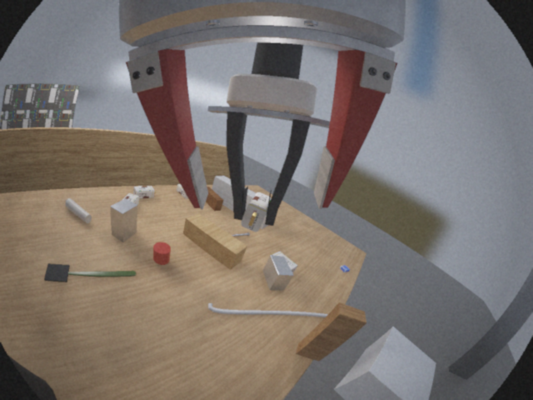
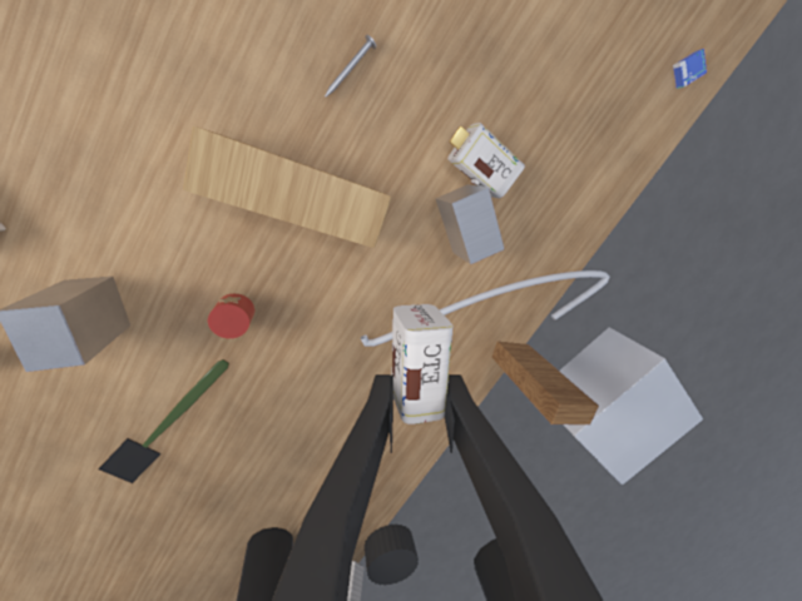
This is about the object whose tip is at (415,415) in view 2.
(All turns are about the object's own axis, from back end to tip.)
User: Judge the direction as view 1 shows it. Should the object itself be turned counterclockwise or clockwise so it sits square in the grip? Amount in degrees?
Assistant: 14° counterclockwise
